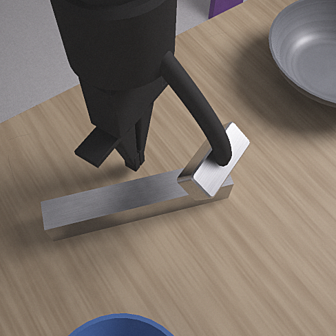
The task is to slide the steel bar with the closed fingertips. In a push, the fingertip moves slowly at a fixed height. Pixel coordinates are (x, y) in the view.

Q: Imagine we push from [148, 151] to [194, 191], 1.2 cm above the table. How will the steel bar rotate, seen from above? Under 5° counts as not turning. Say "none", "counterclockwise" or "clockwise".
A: clockwise
